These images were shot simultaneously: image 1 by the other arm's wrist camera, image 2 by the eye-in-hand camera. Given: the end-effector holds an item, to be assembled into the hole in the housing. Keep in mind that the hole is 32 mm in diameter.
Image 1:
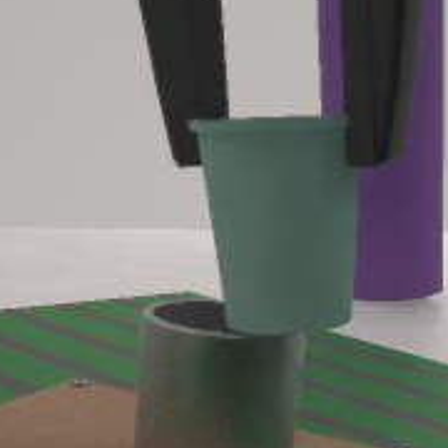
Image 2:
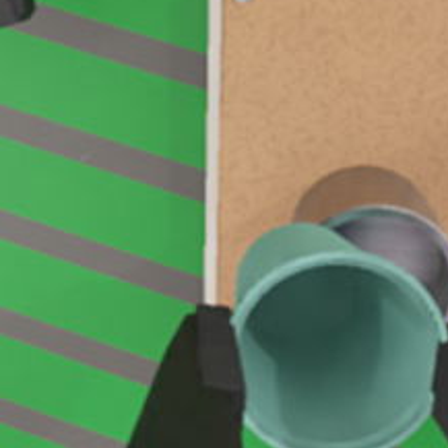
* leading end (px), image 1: [290, 320]
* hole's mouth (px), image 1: [225, 316]
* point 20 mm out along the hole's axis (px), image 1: [233, 227]
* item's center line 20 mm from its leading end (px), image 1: [284, 228]
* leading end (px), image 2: [298, 284]
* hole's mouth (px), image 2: [374, 288]
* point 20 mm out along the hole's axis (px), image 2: [383, 325]
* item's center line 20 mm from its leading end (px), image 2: [313, 314]
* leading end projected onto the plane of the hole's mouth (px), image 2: [298, 280]
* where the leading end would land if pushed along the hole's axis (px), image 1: [289, 330]
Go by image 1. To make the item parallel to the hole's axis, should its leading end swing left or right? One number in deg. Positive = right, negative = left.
-9
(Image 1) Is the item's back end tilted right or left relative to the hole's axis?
left
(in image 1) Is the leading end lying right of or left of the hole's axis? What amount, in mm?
right, 14.1 mm
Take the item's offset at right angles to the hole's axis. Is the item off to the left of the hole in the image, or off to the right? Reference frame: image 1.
It's off to the right.
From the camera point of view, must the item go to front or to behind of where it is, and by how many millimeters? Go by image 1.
To behind, 7.3 mm
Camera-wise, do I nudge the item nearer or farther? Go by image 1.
farther
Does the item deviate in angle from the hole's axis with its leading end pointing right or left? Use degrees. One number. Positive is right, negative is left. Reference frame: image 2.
-8
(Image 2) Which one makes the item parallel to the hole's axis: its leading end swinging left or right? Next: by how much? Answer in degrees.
right, 8°
